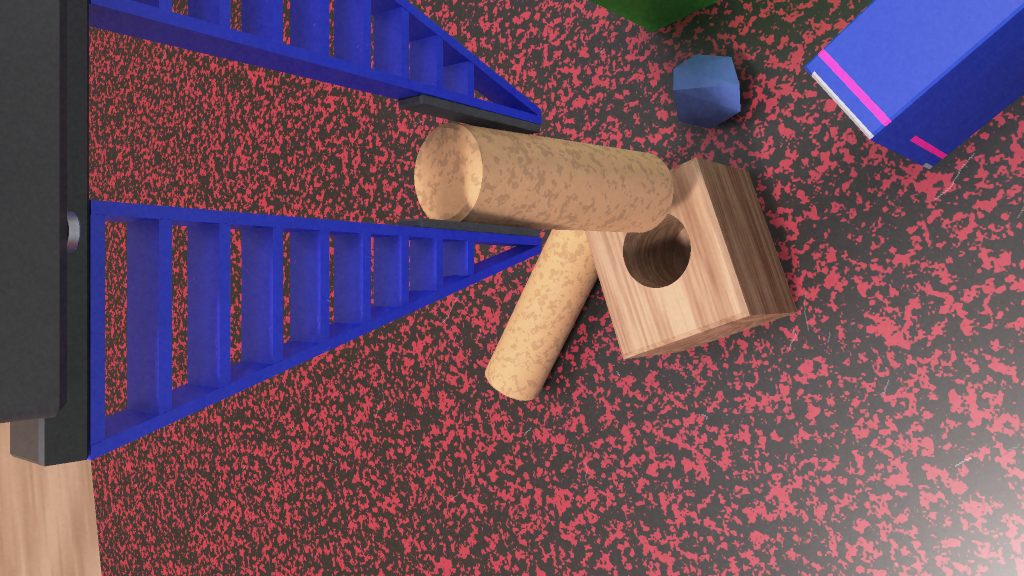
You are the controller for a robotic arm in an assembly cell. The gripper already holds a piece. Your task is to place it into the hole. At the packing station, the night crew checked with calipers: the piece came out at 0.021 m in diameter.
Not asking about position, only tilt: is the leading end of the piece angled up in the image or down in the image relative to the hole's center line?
Up
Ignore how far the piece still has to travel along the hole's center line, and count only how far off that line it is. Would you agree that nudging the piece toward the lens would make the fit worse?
Yes
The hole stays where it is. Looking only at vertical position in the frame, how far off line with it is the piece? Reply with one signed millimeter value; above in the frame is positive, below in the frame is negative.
+14.8 mm
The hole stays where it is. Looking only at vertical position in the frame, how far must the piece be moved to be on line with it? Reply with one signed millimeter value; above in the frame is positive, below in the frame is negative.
-14.8 mm
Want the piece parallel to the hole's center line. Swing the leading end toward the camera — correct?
No
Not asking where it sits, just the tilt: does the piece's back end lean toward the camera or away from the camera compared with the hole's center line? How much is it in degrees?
Away, 5.7°
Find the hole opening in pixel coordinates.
[655, 249]
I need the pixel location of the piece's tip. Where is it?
[642, 192]
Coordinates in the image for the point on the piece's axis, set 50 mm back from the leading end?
[508, 180]
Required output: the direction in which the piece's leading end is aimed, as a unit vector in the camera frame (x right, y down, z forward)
[0.70, -0.03, 0.71]
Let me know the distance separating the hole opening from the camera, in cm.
23.4 cm
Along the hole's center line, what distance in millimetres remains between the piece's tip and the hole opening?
14.1 mm
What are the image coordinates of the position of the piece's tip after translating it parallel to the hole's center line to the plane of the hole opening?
[667, 197]
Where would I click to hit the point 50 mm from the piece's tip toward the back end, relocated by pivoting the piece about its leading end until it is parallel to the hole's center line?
[526, 172]
